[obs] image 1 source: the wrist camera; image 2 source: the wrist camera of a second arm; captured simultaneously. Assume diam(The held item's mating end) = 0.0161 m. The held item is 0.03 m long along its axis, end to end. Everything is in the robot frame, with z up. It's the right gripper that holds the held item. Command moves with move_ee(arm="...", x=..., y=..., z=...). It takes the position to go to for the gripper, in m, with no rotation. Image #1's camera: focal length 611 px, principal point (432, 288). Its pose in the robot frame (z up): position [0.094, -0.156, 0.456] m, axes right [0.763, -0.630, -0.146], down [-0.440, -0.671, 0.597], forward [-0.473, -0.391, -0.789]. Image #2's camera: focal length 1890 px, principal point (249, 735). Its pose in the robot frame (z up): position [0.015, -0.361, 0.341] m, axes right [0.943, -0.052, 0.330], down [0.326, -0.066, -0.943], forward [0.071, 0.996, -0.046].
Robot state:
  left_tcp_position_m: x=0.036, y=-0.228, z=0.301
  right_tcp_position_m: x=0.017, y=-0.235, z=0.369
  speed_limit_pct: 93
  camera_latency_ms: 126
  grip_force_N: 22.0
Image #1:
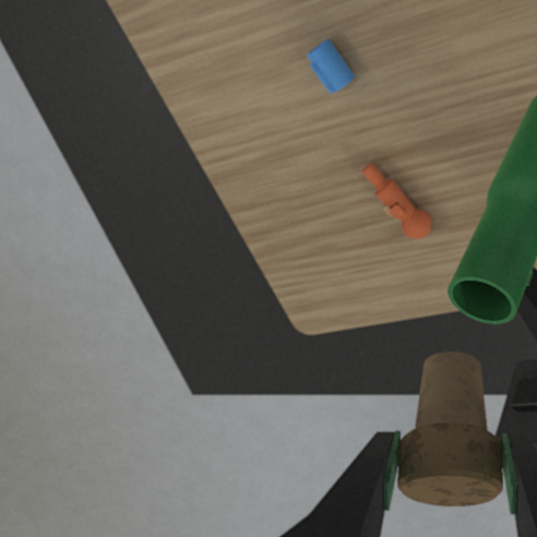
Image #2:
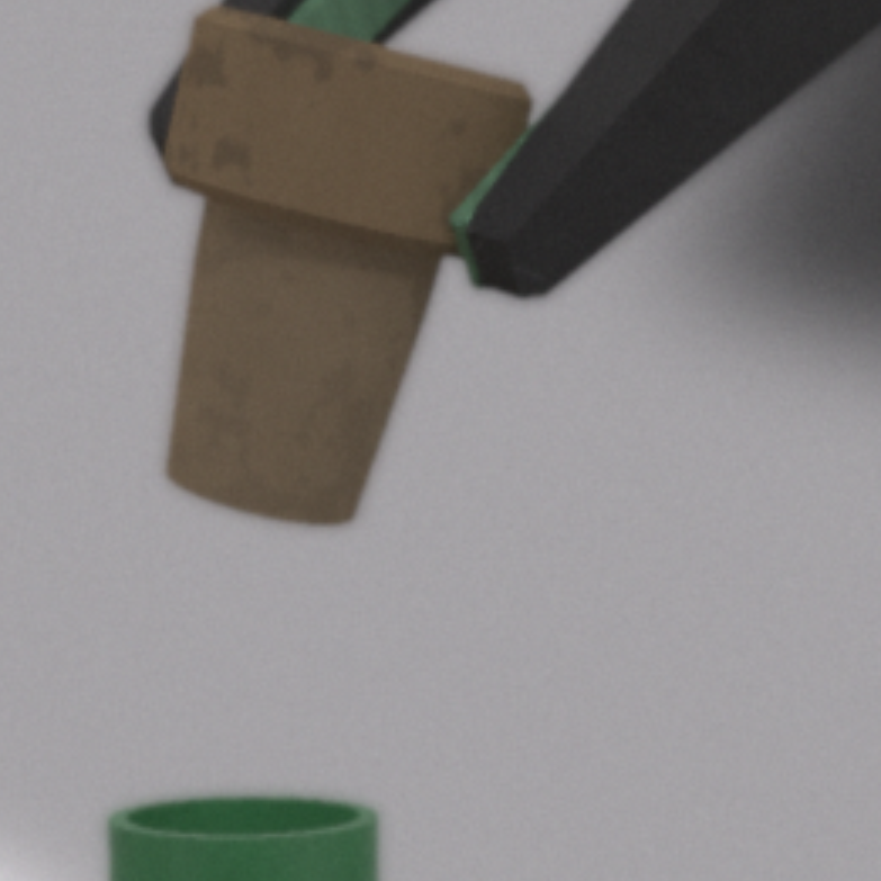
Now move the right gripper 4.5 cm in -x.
move_ee(arm="right", x=-0.028, y=-0.235, z=0.369)
